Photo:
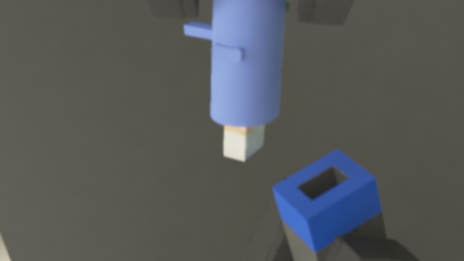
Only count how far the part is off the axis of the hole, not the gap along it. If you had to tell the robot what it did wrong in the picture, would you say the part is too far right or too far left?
I'd say it's too far left.
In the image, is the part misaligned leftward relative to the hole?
Yes
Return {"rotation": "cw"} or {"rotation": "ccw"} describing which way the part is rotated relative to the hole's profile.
{"rotation": "ccw"}
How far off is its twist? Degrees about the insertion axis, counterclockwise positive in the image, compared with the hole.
+35
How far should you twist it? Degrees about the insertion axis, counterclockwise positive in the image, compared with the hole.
-35
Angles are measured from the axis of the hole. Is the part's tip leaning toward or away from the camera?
It's leaning toward the camera.
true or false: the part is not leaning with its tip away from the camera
true
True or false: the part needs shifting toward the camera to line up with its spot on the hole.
False
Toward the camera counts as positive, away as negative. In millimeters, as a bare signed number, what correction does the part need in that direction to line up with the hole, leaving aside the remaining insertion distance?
-1
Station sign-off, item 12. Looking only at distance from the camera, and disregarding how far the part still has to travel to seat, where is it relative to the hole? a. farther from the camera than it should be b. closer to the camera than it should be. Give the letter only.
b
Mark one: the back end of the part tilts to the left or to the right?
right
